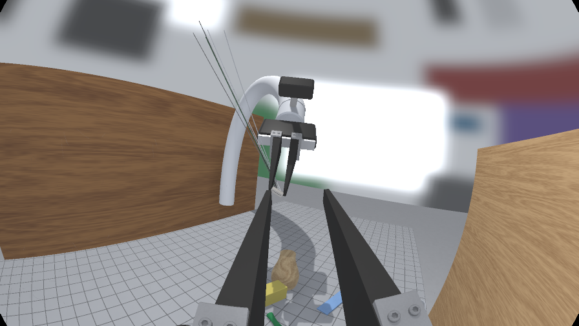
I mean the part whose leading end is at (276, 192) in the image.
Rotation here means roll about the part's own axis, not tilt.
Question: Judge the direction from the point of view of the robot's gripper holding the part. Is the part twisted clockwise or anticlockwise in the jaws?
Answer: Anticlockwise
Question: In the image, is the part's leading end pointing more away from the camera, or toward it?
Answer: Toward
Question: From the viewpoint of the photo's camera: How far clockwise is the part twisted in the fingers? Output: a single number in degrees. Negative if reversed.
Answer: 25
